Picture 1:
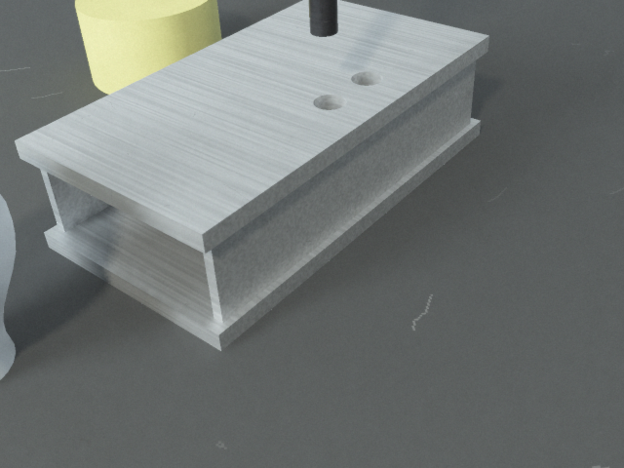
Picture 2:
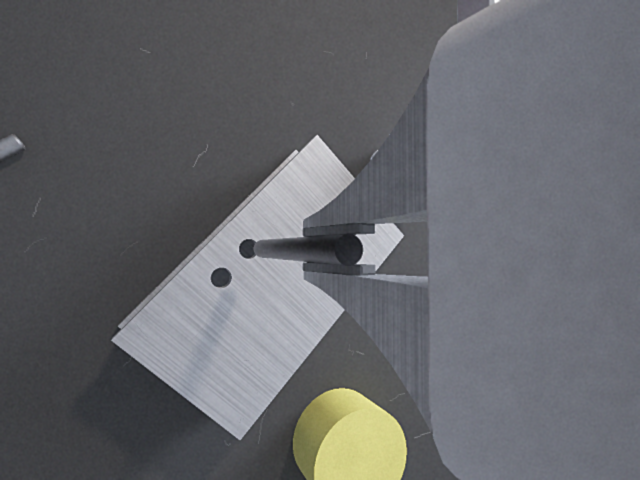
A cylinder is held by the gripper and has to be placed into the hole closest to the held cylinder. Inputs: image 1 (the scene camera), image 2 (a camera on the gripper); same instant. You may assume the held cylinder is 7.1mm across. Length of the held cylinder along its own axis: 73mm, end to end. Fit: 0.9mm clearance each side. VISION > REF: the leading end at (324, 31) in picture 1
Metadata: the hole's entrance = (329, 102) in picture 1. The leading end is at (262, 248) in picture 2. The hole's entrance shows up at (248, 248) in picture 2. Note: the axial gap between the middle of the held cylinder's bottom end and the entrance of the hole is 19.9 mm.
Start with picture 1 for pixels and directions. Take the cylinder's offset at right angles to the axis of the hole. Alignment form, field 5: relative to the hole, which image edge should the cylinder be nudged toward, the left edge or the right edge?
Right edge
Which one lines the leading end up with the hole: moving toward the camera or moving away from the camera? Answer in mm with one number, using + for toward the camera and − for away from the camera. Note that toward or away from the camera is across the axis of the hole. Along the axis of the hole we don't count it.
-0.1
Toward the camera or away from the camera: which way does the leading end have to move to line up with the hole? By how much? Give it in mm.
away, 0.1 mm
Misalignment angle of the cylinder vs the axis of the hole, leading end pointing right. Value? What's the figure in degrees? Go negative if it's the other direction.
0
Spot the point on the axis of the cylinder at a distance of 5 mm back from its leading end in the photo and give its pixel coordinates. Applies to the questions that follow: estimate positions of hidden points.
(323, 12)
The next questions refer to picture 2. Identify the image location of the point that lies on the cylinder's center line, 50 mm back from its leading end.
(309, 249)
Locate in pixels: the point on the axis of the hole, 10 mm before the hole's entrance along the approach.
(254, 248)
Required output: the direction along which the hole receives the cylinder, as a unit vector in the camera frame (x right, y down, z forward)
[-0.40, 0.02, 0.92]
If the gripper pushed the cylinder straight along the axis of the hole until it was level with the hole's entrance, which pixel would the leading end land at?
(250, 248)
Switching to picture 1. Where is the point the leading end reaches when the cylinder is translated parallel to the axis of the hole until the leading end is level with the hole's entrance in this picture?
(326, 102)
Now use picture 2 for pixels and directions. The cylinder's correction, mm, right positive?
-0.8 mm
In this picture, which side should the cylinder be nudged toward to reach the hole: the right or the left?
It should be nudged toward the left.
